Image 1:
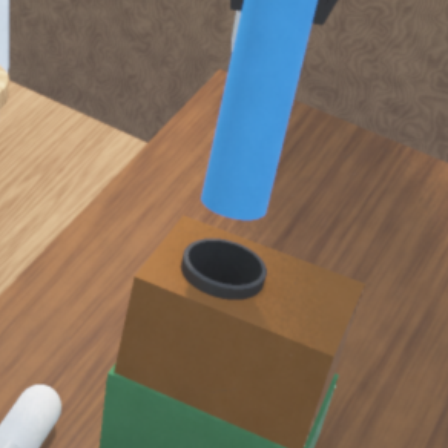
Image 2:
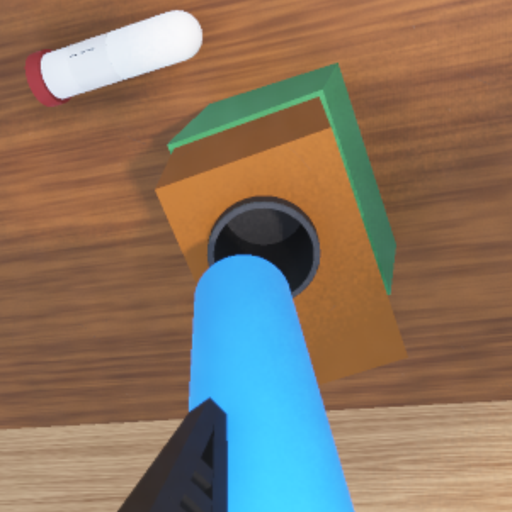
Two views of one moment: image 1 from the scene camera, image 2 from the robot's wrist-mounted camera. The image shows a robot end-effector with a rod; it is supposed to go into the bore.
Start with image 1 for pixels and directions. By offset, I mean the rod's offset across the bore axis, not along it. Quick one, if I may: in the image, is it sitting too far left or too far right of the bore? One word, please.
left

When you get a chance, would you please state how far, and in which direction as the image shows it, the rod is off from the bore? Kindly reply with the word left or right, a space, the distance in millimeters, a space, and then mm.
left 2.8 mm

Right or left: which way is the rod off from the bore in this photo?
It's off to the left.

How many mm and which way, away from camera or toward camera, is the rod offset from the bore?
5.5 mm toward the camera.

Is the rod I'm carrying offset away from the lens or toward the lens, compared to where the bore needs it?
It's offset toward the lens.

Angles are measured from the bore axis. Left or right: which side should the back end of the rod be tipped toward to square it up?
Right

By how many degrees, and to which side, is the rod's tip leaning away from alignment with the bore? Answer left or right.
1.5 degrees, right

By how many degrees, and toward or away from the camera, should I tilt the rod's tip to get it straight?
5.6 degrees, away from the camera.

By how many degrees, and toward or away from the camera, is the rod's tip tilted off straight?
5.6 degrees, toward the camera.

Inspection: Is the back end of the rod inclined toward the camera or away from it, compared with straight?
The back end is inclined 5.6° away from the camera.
